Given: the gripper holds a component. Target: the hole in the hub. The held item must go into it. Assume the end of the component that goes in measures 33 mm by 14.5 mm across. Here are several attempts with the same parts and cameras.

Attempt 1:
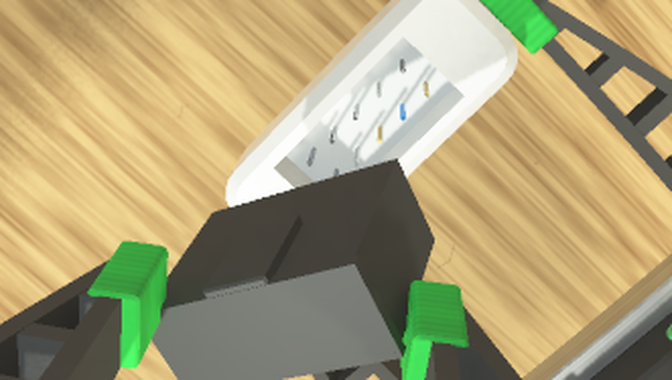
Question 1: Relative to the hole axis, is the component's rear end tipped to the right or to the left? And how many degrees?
10° left
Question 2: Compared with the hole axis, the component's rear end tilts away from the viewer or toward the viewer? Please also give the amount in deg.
13° away
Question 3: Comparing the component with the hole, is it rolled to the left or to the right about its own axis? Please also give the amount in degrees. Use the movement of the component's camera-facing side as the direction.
23° right
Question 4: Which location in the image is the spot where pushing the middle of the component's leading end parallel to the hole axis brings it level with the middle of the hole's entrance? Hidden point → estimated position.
(330,173)
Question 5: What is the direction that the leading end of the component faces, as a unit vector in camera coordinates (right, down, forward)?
[0.25, -0.53, 0.81]

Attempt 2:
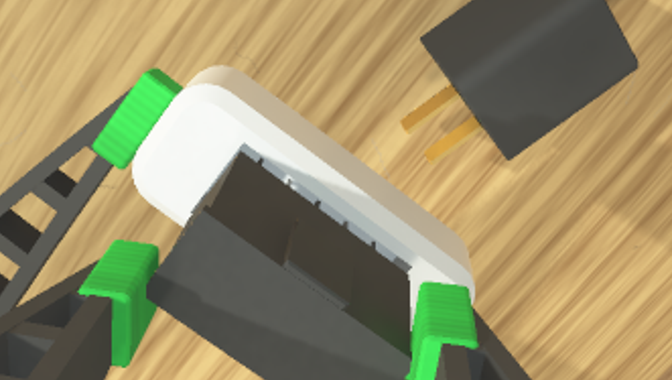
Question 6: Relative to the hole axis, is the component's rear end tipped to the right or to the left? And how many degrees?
0°
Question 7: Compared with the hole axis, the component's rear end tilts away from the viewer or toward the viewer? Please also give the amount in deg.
0°
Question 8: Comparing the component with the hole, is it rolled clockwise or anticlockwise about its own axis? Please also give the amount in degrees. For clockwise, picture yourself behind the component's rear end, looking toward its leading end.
0°
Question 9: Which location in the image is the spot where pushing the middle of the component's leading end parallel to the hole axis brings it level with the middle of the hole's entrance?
(300,241)
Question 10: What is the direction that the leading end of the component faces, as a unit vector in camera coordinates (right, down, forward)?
[0.04, -0.37, 0.93]

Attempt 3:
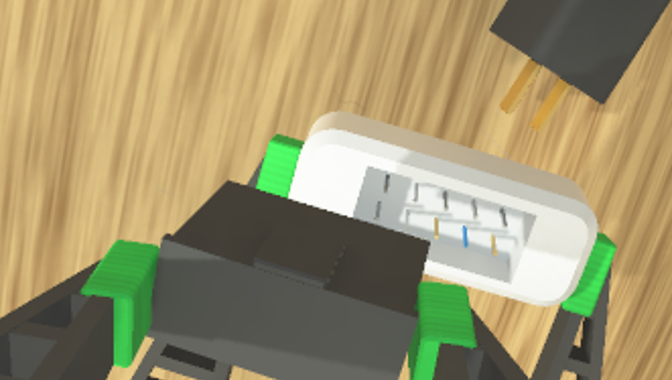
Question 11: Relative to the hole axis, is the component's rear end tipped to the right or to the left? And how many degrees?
5° left
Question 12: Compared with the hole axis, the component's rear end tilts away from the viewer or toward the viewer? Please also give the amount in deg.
1° toward
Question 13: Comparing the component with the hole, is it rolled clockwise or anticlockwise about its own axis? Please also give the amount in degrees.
1° anticlockwise
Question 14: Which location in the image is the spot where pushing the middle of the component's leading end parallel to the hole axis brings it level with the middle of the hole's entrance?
(335,188)
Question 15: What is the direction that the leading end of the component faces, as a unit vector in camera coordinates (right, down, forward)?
[0.17, -0.33, 0.93]

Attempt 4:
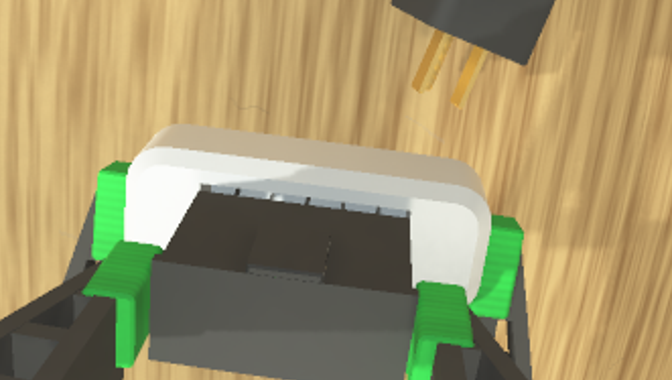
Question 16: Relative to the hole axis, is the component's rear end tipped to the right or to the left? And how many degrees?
0°
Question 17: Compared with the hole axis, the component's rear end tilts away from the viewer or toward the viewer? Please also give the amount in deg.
0°
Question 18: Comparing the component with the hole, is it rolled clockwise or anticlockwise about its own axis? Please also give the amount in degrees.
0°
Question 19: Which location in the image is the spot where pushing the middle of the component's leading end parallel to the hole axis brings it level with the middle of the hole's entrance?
(300,240)
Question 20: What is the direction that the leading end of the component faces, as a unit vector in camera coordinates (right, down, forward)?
[0.05, -0.37, 0.93]

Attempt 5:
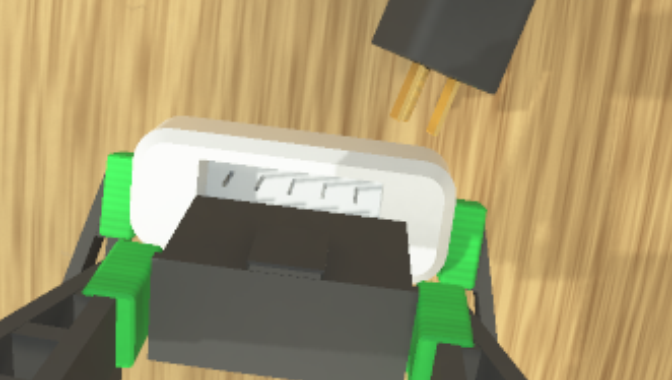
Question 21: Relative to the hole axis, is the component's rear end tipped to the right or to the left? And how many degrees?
1° right
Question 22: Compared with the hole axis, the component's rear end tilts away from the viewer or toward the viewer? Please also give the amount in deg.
3° away
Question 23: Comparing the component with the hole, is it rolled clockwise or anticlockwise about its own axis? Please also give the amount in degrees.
0°
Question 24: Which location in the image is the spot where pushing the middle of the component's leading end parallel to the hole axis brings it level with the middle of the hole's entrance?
(306,215)
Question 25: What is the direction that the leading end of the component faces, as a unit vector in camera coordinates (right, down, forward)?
[0.03, -0.33, 0.94]
